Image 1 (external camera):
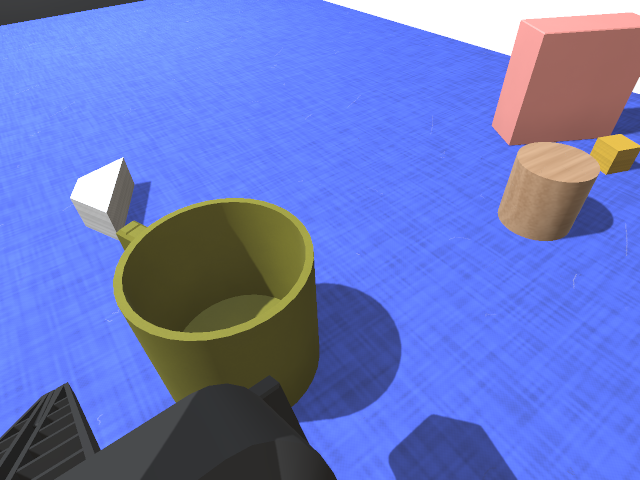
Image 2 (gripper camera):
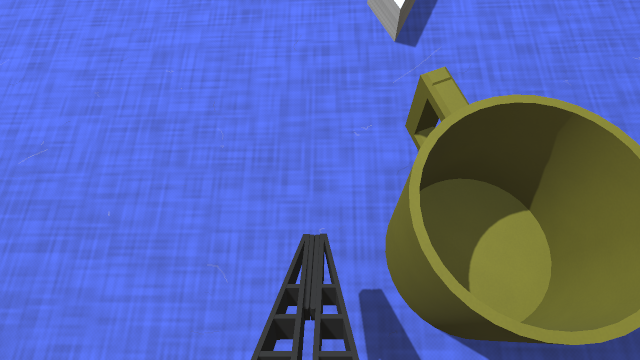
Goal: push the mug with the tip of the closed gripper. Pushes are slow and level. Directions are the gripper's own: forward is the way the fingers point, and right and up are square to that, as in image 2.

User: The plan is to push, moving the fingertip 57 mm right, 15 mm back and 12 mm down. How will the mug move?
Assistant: It slides, and turns counterclockwise by about 25° (seen from above).

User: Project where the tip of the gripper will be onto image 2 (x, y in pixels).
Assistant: [470, 290]

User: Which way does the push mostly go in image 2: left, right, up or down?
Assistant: right

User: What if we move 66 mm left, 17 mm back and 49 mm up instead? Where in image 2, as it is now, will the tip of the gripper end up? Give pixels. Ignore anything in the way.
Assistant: [85, 147]
